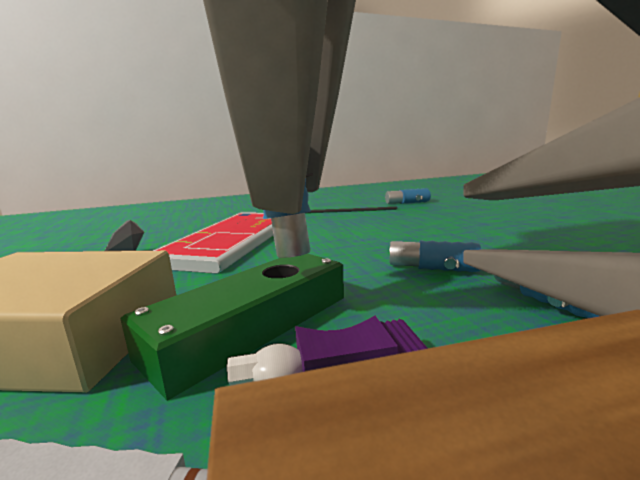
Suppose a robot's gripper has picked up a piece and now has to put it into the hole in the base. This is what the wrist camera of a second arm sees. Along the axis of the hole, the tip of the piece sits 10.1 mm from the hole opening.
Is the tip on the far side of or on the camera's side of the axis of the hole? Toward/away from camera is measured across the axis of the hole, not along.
Camera's side
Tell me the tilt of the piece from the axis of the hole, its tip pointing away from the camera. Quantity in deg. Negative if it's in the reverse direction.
-11
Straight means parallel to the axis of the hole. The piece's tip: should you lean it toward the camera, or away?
away
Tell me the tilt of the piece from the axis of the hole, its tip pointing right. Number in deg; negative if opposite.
5
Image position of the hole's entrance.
[280, 271]
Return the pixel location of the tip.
[294, 254]
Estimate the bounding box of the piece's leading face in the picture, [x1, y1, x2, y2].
[278, 251, 309, 257]
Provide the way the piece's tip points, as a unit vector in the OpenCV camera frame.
[0.15, 0.98, 0.11]
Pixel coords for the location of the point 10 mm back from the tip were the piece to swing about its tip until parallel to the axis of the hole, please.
[292, 230]
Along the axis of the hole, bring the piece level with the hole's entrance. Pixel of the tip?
[295, 277]
